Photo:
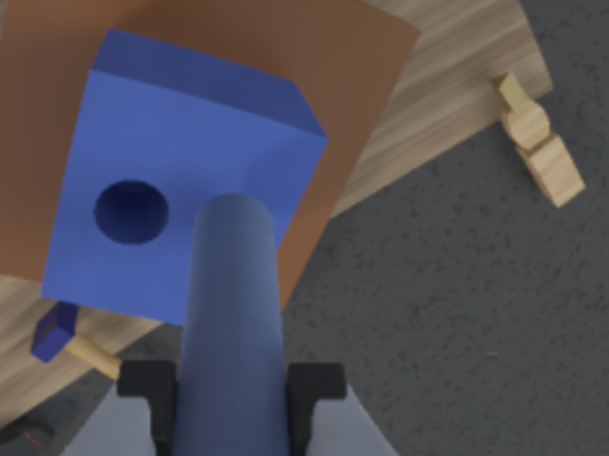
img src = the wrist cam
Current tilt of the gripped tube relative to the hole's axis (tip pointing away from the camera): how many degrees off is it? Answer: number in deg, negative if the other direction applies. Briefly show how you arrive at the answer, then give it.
If it were straight, the gripped tube would be seen about 31° from end-on
It's seen about 33° from end-on
Its rear end leans 33 - 31 = 2° further from the camera, so its tip points nearer to the camera
So: -2
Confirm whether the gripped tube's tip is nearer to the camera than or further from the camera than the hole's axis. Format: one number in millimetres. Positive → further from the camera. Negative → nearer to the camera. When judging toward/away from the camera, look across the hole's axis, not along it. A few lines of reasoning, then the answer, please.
Tip at (233, 227), hole at (131, 213)
Gap along the axis ≈ 8.9 mm
Pushed straight in, it lands at (230, 207)
Its miss has a component of 1.8 px nearer to the camera
Scale that way ≈ 3.76 px/mm
Offset = 1.8 / 3.76 = 0.5 mm
So: -0.5
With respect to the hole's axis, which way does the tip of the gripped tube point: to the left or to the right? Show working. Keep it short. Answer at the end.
Tip at (233, 227)
50 mm back along its center line: (231, 401)
If it were straight, that would be at (261, 392)
The difference has a component of 29.5 px to the left
At about 6.34 px/mm, that's 29.5 / 6.34 = 4.7 mm
Its rear end leans asin(4.7 / 50) = 5° that way, so its tip points to the right
So: right
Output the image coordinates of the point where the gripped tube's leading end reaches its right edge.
(273, 228)
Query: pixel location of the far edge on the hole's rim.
(134, 245)
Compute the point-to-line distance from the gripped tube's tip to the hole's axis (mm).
22.8
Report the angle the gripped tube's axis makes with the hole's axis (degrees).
6
